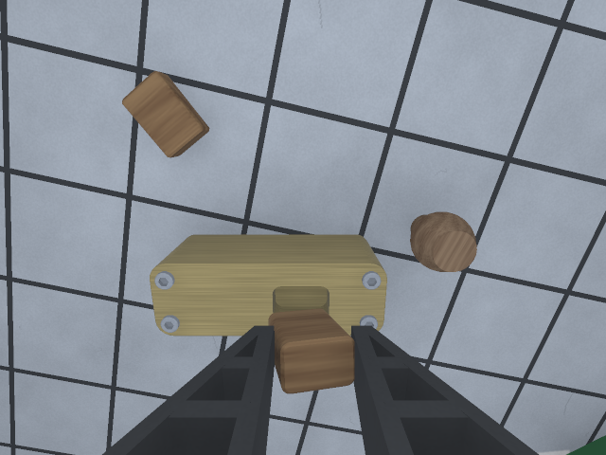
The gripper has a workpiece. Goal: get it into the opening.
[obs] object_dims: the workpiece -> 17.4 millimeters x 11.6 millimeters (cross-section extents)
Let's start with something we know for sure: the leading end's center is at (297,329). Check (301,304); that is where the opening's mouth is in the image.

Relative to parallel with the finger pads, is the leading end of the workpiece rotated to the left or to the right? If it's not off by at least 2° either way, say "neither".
Left
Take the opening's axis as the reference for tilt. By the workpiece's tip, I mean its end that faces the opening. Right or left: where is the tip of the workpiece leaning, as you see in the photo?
left
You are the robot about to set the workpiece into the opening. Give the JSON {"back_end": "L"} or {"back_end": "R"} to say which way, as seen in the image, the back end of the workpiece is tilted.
{"back_end": "R"}
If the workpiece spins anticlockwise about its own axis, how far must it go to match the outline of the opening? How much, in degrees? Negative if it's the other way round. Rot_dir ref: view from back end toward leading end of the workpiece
0
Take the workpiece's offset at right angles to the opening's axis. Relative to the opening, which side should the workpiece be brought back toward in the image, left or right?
Right
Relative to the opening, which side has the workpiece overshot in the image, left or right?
Left
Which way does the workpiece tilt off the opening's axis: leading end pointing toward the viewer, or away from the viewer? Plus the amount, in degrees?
14° away
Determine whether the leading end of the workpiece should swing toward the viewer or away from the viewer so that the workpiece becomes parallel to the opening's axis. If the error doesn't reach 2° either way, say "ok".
Toward
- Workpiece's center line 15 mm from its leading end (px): (310,349)
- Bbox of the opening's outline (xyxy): [272, 286, 329, 321]
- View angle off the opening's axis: 29°
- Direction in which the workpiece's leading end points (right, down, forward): [-0.22, -0.04, 0.98]
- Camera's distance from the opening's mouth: 11.4 cm
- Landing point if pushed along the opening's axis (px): (298,304)
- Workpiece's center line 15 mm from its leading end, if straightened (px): (297,363)
